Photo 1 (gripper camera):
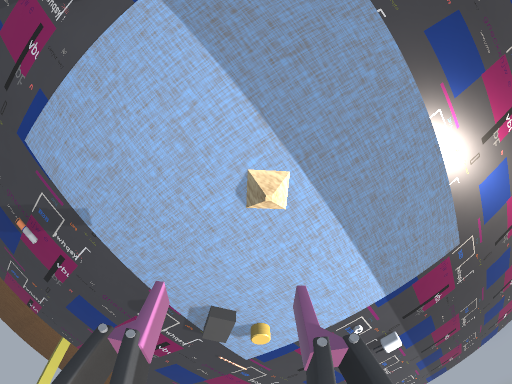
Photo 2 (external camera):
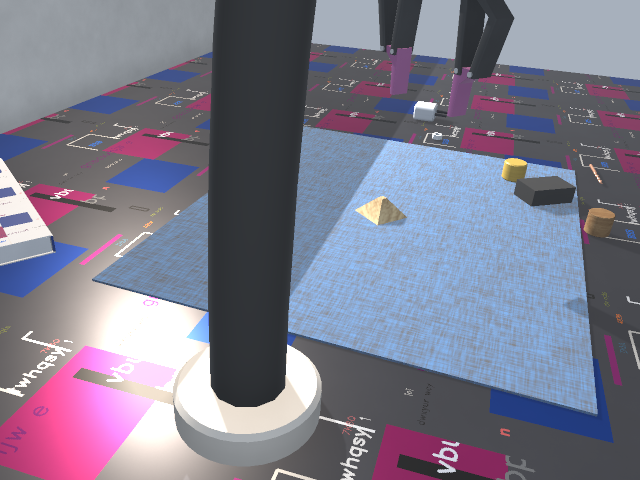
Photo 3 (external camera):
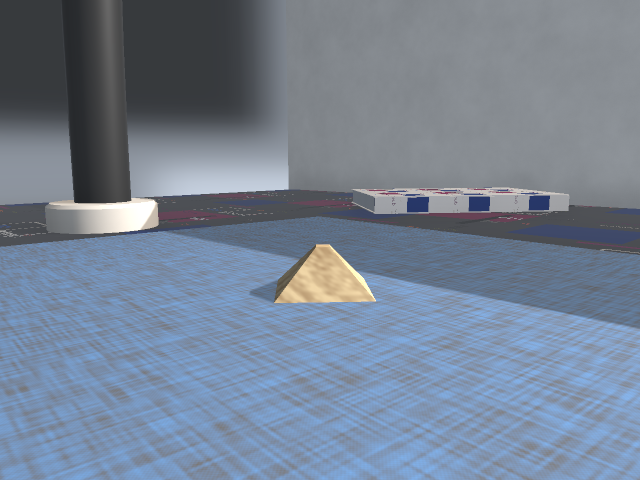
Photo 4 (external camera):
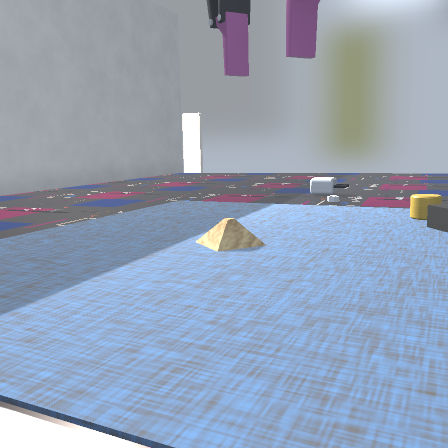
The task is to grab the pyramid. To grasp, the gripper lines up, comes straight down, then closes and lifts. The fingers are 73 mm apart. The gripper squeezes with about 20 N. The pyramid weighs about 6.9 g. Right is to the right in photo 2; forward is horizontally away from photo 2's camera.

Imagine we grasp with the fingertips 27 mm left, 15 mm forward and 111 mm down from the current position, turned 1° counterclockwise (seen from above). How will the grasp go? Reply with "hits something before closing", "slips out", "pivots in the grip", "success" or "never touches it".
slips out
